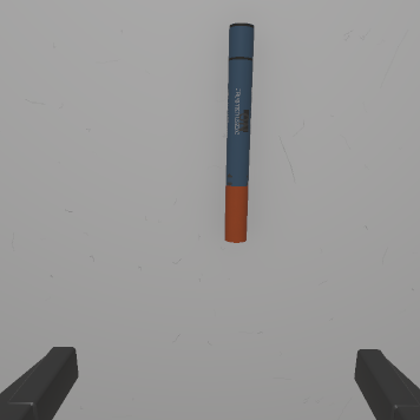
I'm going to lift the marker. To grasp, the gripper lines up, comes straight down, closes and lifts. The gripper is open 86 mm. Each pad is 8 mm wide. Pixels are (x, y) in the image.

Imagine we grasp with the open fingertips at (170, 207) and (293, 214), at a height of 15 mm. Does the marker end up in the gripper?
No.
